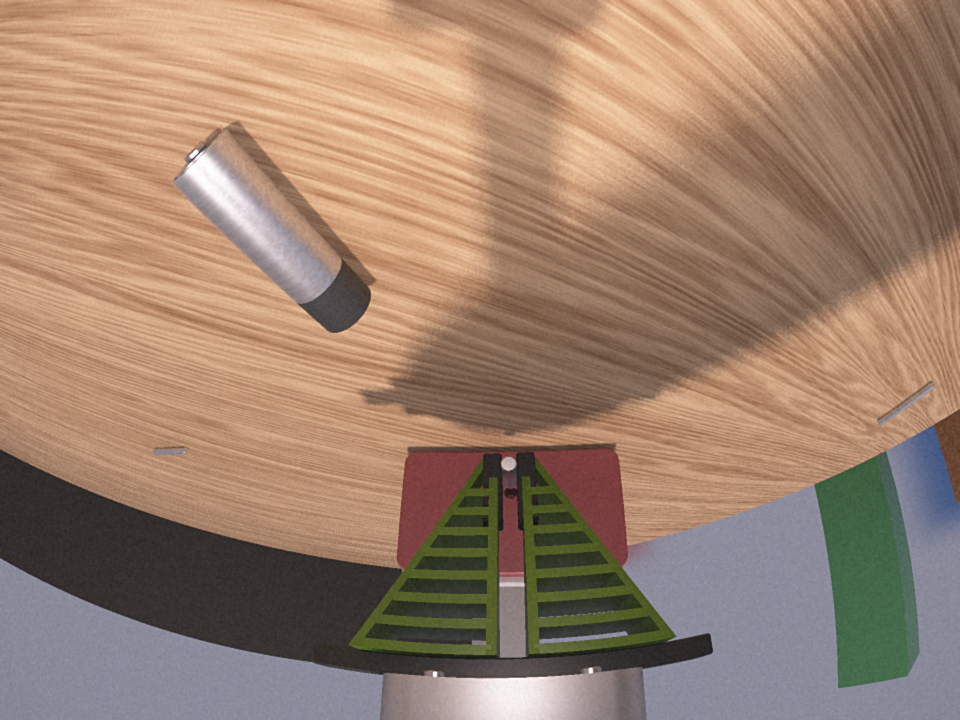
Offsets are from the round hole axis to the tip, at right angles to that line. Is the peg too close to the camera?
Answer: Yes.

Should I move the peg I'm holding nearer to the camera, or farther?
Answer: I should move it farther.

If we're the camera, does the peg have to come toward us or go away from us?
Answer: away from us

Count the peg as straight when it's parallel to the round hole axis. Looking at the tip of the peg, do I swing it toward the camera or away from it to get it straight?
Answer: Toward

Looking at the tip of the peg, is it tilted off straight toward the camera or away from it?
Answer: Away

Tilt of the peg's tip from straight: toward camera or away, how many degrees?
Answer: Away, 9°
